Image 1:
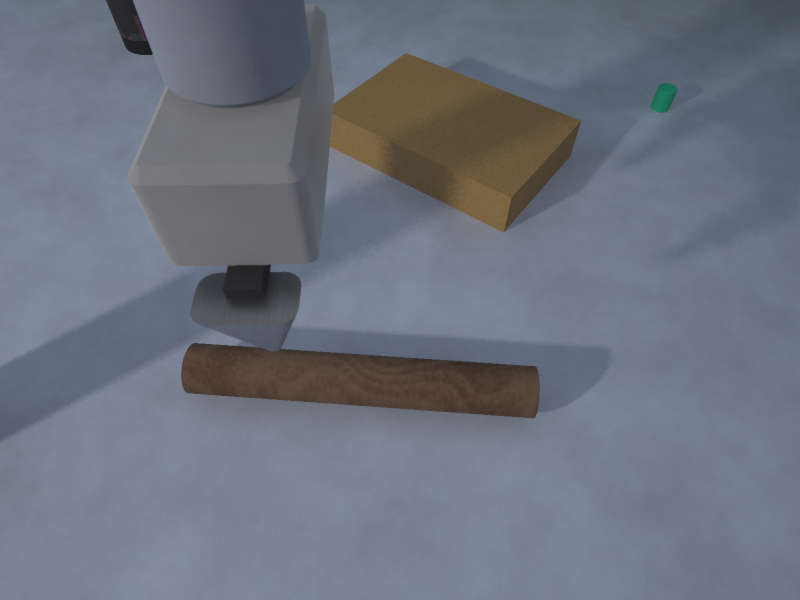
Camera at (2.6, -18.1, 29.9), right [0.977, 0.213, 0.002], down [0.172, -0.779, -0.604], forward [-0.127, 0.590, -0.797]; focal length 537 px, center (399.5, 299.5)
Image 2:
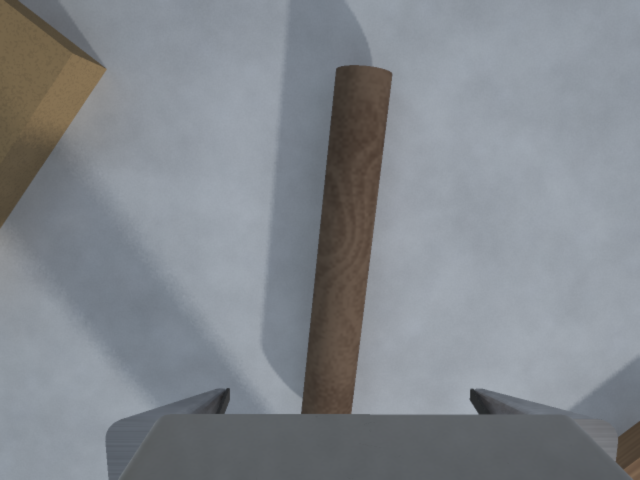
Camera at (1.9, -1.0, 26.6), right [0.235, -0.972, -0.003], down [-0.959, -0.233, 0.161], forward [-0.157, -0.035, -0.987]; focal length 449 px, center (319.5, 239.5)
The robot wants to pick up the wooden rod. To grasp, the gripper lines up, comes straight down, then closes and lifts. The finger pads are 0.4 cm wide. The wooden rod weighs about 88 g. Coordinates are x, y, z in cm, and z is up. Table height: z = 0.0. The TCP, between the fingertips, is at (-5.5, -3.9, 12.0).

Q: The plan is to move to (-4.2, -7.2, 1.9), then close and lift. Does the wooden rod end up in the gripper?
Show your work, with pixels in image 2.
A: Open fingertips: (326, 296) and (474, 296)
Their height above the table: 1.9 cm
Way in: a finger hits the wooden rod at (326, 305).
Answer: No.

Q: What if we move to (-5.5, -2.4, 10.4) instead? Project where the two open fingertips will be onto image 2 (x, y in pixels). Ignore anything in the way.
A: (200, 365) and (419, 365)

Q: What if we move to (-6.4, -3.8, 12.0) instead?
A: (221, 415) and (459, 416)
